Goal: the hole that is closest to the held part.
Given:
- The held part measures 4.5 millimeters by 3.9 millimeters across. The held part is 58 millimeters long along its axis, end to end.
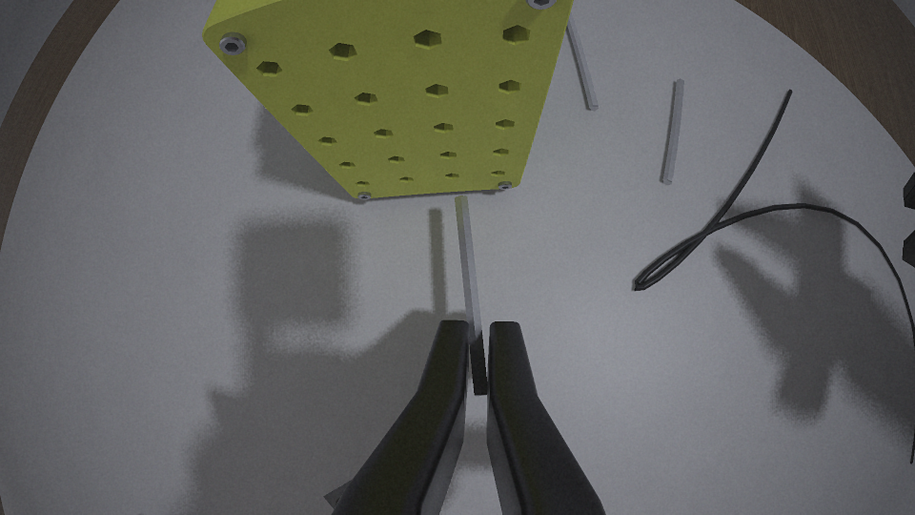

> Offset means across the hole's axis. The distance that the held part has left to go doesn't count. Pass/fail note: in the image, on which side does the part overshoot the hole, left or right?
Right
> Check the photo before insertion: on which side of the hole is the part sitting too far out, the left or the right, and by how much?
The right, 2 mm
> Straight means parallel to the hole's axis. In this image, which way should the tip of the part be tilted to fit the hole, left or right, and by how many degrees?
Right, 3 degrees
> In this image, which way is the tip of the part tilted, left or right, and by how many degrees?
Left, 3 degrees
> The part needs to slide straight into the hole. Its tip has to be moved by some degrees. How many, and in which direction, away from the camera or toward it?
5 degrees, toward the camera.
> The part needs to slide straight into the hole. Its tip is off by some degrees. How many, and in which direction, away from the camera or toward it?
5 degrees, away from the camera.
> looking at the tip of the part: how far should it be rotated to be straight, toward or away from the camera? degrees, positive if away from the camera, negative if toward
-5°
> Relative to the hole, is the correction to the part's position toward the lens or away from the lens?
Away from the lens
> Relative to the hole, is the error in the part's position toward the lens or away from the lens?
Toward the lens
